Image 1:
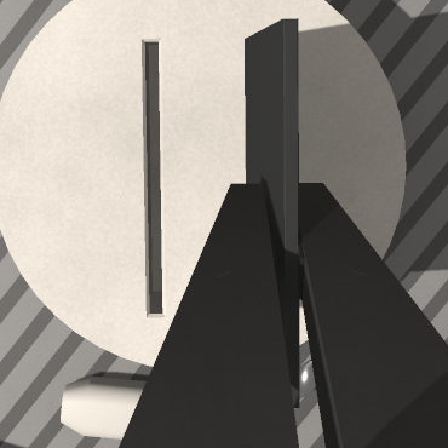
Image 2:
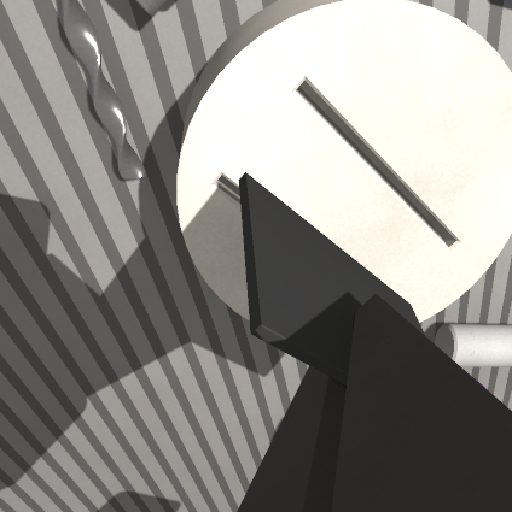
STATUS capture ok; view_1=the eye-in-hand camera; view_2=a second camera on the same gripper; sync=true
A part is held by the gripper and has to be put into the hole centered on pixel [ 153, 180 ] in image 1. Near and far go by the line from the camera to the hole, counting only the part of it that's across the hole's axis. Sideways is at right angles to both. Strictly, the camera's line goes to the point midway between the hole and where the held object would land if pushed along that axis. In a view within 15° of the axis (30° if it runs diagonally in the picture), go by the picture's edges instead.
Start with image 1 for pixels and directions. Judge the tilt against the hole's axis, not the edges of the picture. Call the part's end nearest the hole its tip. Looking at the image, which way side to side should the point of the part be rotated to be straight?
Right
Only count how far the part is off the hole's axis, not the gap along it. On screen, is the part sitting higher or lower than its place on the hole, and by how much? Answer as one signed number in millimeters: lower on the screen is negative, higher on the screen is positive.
+0.7 mm
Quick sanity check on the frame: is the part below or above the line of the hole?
Above
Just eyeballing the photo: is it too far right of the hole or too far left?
It's too far right.
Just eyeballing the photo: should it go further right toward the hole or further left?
It should go further left.
